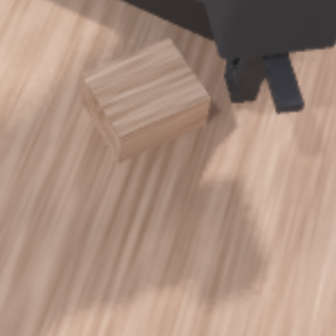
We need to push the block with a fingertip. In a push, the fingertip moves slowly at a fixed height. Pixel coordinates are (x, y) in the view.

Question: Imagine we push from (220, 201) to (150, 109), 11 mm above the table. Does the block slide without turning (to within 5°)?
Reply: Yes.
